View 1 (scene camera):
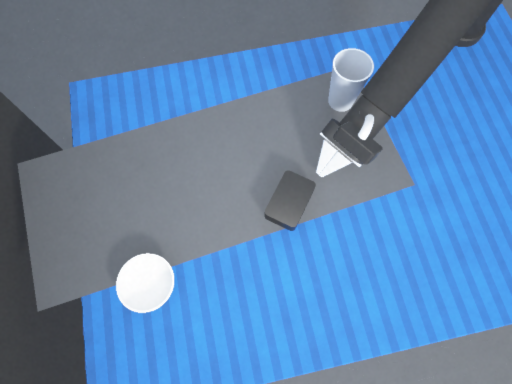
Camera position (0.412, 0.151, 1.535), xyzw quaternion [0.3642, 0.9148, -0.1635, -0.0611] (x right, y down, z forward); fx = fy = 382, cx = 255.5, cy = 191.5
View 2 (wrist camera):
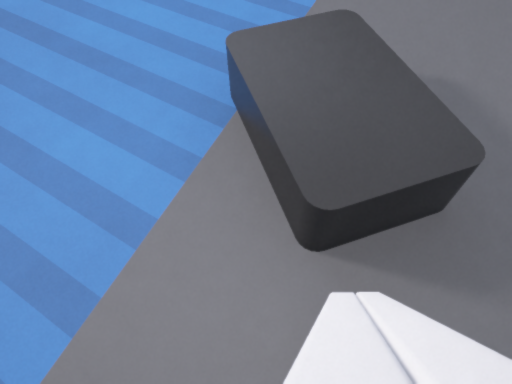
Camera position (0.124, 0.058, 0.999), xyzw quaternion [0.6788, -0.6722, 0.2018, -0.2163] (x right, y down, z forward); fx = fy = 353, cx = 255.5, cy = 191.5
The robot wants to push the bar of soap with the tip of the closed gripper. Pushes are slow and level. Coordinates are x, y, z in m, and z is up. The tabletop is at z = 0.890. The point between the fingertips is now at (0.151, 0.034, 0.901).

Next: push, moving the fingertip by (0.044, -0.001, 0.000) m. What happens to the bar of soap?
It slides along with almost no turn.

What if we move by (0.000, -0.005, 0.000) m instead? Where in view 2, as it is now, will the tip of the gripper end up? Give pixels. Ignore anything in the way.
(371, 313)

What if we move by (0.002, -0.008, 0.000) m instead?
(380, 304)

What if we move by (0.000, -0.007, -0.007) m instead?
(374, 318)

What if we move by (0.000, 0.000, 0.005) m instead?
(357, 306)

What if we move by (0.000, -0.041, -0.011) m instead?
(485, 324)
